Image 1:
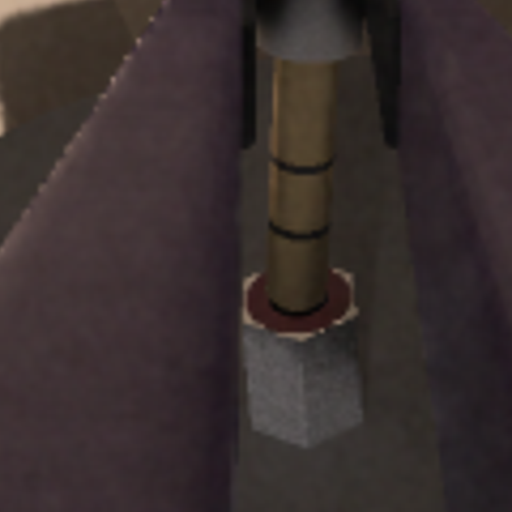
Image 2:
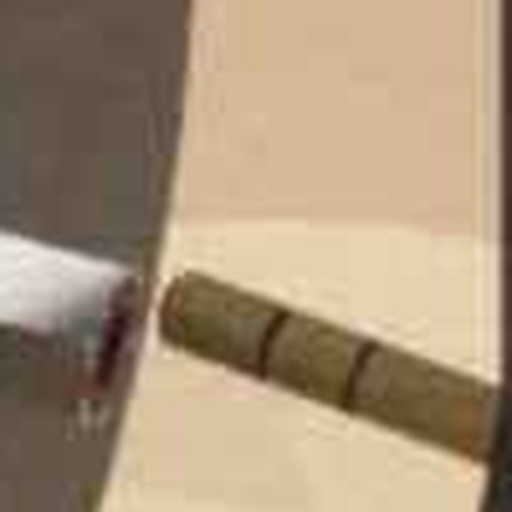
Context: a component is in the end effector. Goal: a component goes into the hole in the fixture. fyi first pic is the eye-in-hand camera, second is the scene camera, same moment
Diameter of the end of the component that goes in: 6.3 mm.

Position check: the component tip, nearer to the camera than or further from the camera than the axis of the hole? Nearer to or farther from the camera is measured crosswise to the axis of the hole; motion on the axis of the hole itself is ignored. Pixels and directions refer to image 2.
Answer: Nearer
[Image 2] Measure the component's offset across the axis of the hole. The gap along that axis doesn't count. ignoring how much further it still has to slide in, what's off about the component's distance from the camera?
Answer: it's too close
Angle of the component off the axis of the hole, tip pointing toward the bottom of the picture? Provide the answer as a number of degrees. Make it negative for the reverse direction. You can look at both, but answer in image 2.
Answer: -4
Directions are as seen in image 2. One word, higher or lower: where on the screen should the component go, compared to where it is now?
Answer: lower
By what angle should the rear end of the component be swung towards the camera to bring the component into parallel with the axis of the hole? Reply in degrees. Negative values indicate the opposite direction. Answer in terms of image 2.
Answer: -4
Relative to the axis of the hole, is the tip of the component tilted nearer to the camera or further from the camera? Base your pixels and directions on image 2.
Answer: Further
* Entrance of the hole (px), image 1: [298, 297]
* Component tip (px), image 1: [295, 297]
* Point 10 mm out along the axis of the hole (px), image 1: [292, 218]
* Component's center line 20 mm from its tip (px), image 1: [303, 127]
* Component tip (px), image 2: [168, 303]
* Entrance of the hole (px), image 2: [111, 346]
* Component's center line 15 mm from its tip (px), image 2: [342, 369]
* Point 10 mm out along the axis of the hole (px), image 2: [232, 381]
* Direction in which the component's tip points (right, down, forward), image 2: [-0.88, -0.37, 0.29]
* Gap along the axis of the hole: 4.0 mm
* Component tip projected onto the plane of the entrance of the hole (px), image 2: [119, 289]
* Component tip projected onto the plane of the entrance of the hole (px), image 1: [298, 329]
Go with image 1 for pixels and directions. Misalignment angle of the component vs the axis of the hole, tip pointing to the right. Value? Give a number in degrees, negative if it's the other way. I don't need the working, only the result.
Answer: -6
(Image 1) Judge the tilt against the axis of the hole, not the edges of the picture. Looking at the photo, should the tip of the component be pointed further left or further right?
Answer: It should be pointed further right.
